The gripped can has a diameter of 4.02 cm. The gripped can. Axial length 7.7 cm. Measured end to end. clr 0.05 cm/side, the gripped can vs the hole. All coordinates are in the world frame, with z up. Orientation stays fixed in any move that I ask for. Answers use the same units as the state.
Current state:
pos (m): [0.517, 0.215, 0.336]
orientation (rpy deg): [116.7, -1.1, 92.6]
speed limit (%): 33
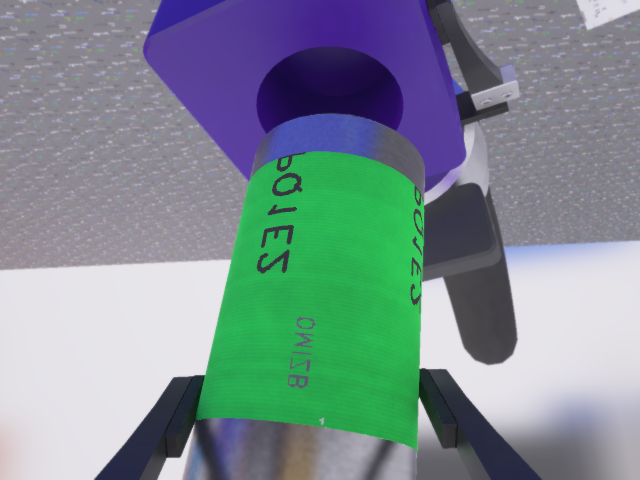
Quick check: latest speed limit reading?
33%
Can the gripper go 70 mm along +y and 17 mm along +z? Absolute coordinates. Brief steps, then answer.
Now at [0.517, 0.215, 0.336]
Move by [0.000, 0.070, 0.017]
x: 0.517 + 0.000 = 0.517
y: 0.215 + 0.070 = 0.285
z: 0.336 + 0.017 = 0.353
So: [0.517, 0.285, 0.353]
